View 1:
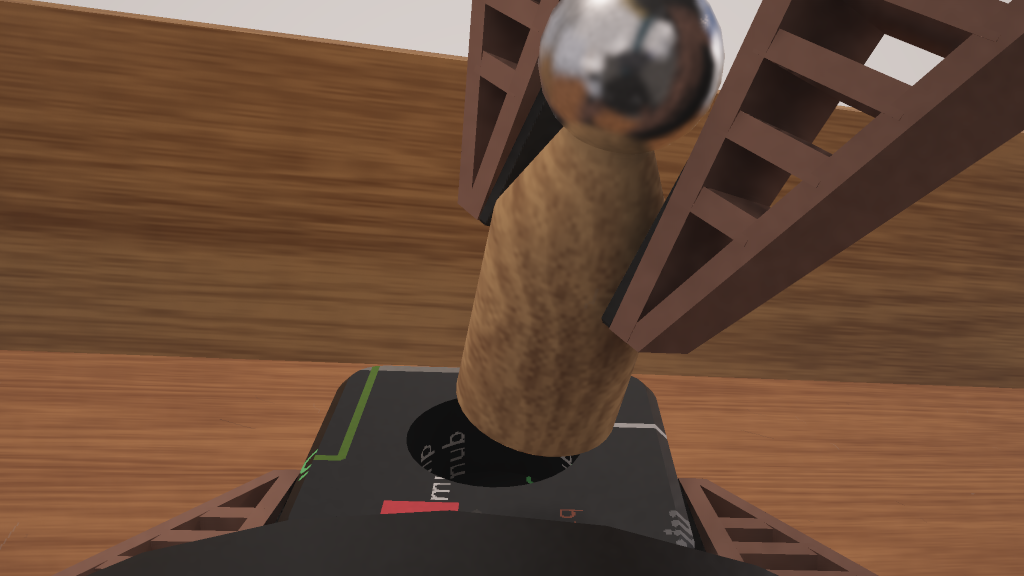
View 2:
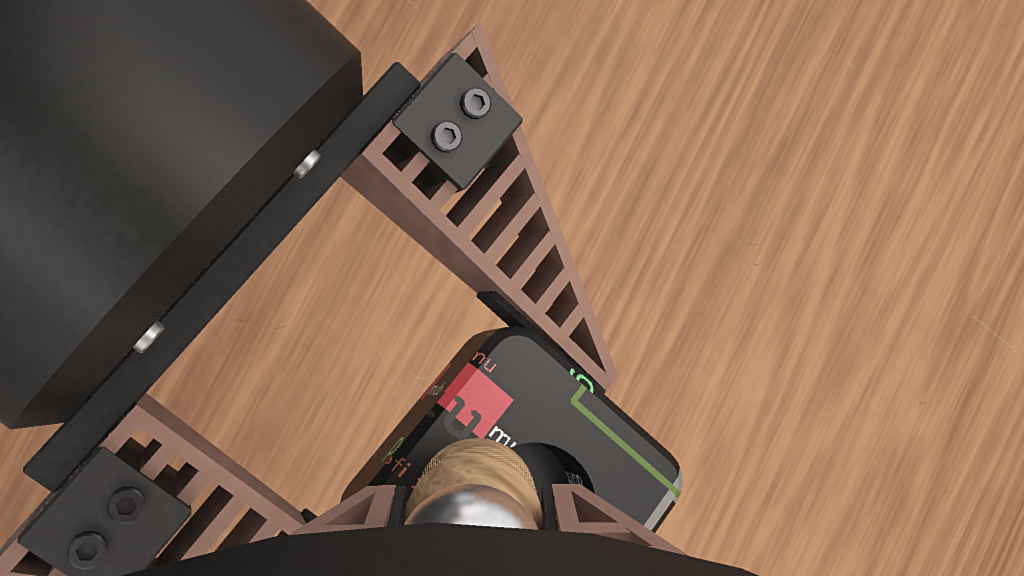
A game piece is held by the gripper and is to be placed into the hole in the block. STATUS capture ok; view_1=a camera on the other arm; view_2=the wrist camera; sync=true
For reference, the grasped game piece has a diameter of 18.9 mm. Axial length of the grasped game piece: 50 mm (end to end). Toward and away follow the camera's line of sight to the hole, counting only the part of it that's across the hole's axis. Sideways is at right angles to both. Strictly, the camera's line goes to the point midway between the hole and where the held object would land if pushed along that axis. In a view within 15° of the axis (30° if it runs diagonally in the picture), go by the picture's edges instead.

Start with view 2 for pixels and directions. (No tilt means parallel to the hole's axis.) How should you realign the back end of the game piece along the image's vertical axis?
Tilt it up
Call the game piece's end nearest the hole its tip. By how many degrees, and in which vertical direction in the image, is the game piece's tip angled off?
9° up
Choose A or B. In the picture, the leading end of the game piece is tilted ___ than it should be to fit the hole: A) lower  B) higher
B
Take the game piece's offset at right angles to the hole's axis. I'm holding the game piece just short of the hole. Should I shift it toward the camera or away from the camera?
I should shift it away from the camera.
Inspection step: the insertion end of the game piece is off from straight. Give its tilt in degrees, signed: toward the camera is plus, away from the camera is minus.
-12°
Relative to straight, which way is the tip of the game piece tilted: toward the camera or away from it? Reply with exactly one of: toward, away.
away
